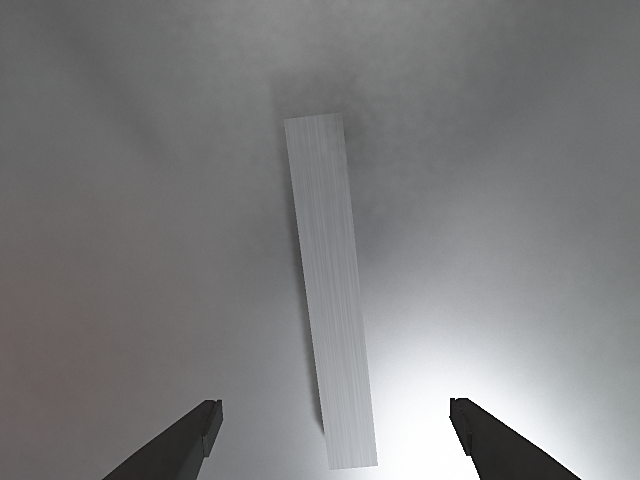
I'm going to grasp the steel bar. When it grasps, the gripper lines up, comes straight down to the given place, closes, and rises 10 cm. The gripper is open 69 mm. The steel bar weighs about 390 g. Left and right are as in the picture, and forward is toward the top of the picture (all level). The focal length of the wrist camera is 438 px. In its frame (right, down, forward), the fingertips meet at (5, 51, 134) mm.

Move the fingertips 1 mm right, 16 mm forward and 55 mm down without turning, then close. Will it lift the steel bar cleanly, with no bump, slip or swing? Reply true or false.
true
